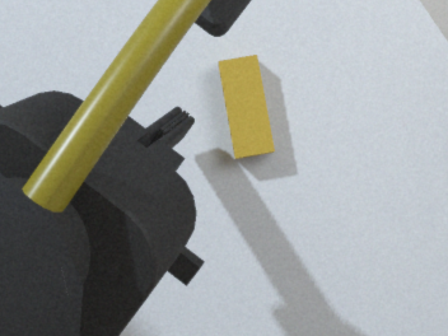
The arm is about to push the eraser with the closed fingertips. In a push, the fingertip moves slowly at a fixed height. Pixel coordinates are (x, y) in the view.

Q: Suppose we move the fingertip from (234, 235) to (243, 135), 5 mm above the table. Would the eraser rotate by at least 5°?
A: No.
